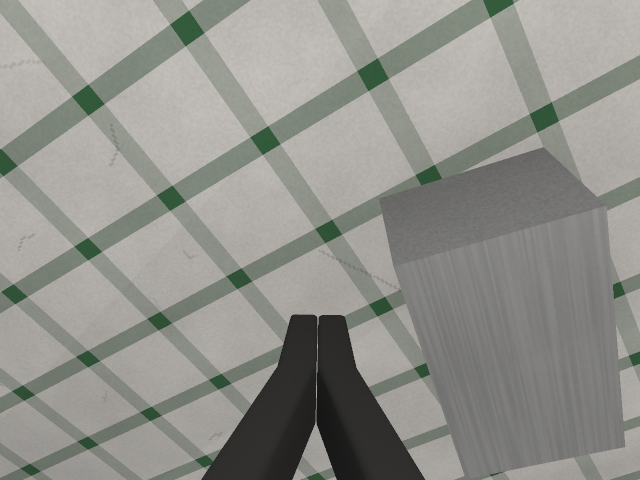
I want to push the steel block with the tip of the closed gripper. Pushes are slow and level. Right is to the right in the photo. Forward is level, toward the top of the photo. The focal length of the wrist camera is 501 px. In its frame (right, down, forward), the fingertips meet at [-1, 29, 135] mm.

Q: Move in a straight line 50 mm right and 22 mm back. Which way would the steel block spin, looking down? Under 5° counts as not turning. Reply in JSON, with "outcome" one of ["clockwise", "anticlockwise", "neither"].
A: {"outcome": "anticlockwise"}

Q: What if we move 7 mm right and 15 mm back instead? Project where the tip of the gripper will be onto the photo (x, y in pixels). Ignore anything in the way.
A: [341, 387]

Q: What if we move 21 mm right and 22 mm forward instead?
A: [402, 279]

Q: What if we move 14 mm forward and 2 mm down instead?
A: [317, 300]
